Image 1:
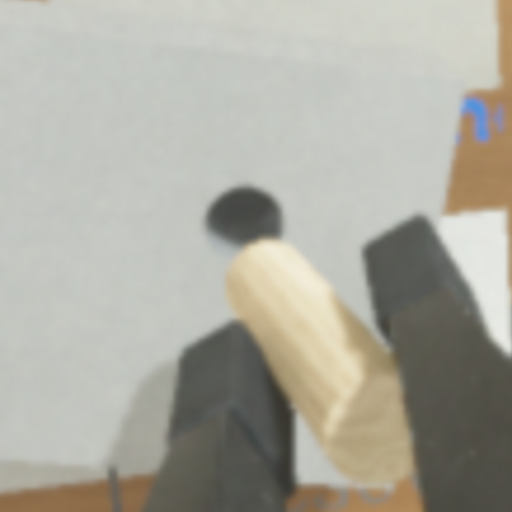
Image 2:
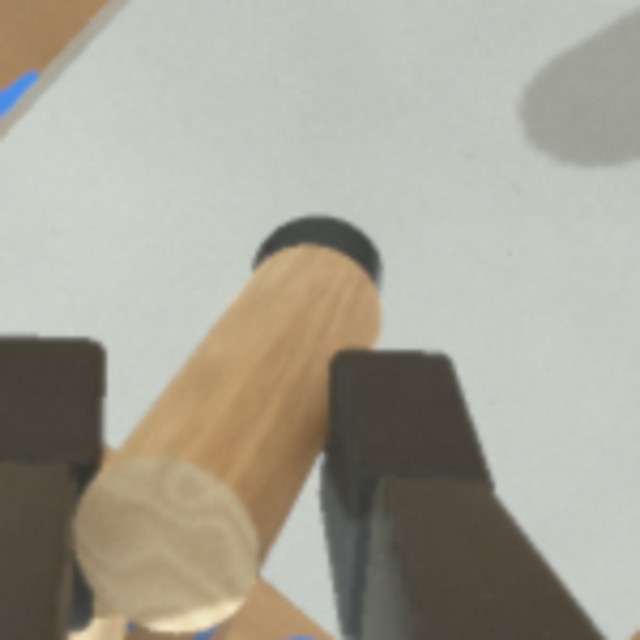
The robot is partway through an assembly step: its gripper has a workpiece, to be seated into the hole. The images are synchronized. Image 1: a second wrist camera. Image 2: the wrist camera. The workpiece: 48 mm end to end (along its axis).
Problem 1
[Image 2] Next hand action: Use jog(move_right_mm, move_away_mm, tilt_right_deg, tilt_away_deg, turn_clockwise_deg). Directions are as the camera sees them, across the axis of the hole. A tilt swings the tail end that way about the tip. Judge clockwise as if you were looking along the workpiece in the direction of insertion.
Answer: jog(0.5, 3.3, 11, 3, 0)
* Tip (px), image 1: (266, 283)
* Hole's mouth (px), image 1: (244, 224)
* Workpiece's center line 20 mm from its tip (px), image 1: (306, 333)
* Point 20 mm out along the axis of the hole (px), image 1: (251, 274)
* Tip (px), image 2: (311, 313)
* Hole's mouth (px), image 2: (317, 278)
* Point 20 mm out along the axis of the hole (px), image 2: (316, 358)
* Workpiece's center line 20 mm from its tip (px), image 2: (260, 394)
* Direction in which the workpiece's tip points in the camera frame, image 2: [0.28, -0.28, 0.92]
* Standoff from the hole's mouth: 17.7 mm
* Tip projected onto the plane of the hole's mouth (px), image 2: (313, 245)
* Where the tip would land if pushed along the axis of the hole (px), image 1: (258, 238)
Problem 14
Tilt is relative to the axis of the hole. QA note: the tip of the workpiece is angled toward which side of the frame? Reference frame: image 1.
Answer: Left
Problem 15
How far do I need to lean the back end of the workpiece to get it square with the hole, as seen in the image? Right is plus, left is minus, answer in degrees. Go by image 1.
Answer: -11°
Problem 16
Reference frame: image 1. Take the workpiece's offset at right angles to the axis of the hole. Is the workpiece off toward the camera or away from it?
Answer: away
